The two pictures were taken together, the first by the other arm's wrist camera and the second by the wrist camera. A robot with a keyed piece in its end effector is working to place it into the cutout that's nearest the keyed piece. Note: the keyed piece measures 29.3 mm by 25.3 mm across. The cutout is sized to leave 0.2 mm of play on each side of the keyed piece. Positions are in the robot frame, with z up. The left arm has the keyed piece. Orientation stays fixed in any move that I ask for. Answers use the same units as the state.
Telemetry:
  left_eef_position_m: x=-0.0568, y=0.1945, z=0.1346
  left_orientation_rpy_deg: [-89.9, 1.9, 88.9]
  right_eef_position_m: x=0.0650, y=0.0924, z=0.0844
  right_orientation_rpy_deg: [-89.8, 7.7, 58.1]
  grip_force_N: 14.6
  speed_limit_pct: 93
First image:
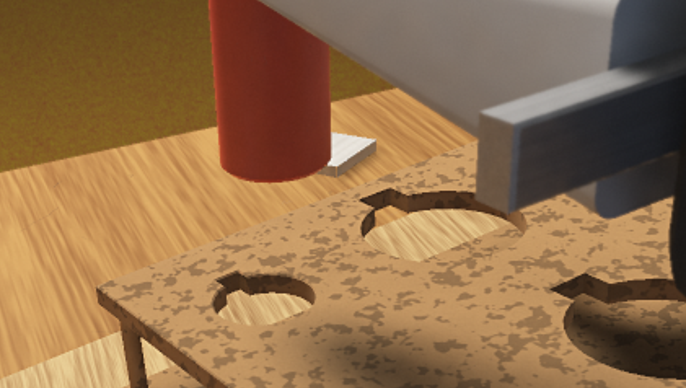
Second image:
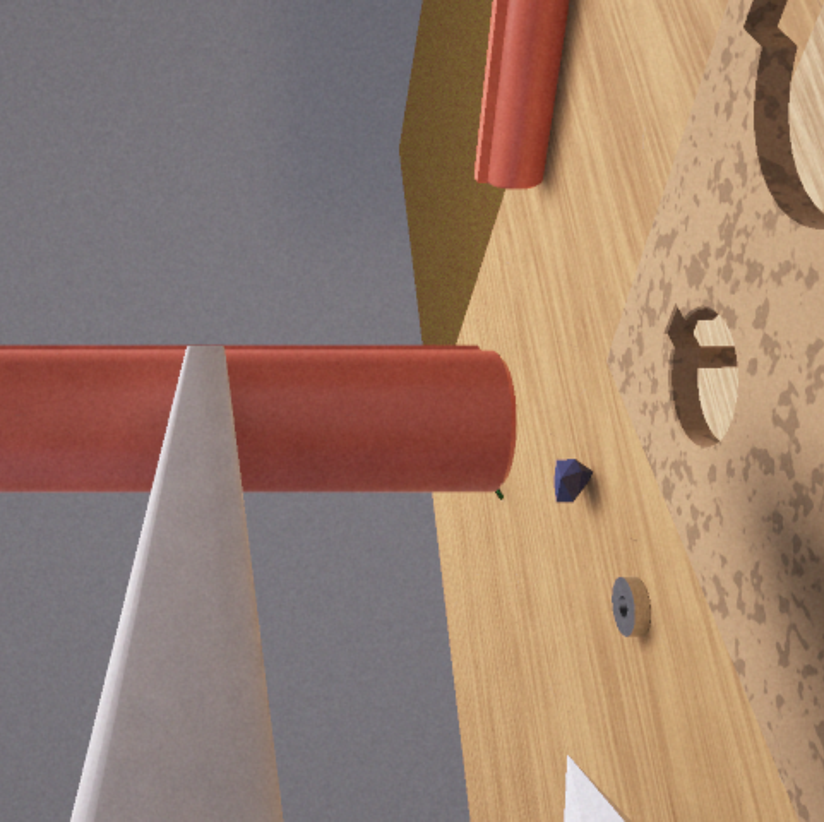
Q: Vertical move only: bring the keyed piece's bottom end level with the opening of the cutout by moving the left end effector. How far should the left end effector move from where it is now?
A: x=0.0000, y=0.0000, z=-0.0393
